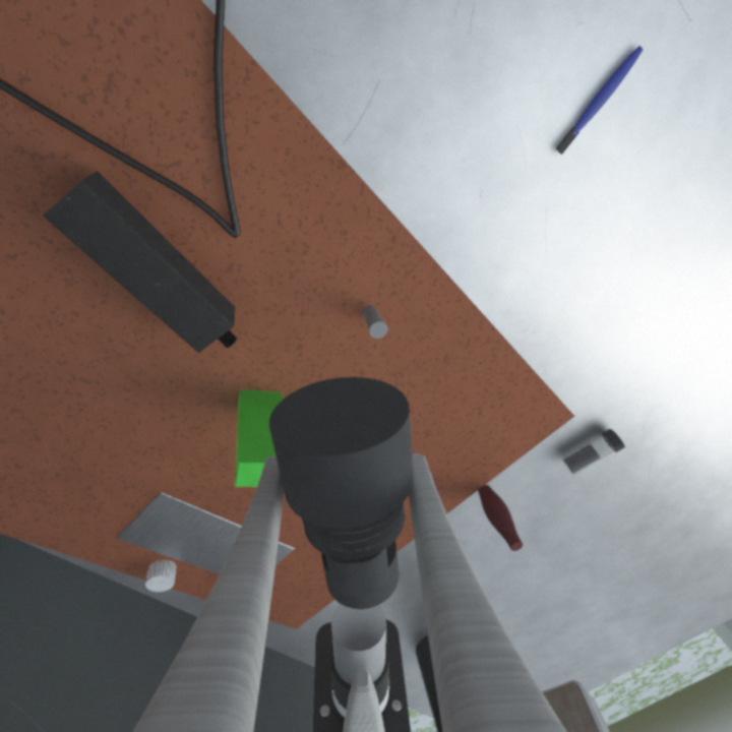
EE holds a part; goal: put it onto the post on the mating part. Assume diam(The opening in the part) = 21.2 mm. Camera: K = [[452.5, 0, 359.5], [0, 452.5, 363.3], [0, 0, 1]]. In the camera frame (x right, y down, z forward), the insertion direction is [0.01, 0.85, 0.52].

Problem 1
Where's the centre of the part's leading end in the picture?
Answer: (362, 575)

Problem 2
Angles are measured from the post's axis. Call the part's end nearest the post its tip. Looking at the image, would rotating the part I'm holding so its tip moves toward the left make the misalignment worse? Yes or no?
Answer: No

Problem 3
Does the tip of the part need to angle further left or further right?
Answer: Further left

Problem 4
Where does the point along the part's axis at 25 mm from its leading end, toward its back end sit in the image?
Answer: (354, 521)

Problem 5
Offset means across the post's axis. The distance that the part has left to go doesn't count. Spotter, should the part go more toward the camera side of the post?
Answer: Yes

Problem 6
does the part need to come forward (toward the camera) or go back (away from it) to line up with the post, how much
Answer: forward, 2.3 mm

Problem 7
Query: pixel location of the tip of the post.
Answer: (358, 622)

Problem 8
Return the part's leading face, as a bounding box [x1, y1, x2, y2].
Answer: [326, 546, 399, 609]

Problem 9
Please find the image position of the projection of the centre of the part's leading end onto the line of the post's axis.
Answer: (357, 582)

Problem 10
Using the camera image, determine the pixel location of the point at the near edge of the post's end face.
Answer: (359, 651)

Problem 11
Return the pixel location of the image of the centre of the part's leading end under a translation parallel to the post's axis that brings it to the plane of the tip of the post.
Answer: (363, 615)

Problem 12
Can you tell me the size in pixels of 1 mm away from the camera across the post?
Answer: 2.8

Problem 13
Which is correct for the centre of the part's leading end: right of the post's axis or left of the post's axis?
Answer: Right

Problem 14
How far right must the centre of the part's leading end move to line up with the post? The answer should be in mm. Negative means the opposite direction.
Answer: -1.6

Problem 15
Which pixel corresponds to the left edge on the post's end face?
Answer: (331, 623)

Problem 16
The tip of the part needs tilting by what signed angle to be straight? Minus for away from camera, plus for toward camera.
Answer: -4°

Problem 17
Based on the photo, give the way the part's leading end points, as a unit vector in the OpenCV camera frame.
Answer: [0.10, 0.89, 0.45]

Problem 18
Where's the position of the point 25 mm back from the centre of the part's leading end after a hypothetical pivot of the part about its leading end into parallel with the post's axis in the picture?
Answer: (361, 526)
